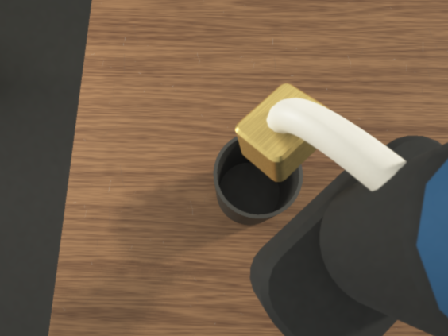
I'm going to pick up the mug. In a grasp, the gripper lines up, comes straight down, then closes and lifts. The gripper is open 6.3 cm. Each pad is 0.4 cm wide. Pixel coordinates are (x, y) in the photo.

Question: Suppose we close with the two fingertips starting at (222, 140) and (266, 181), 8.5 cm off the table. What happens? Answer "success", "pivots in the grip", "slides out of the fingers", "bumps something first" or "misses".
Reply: success
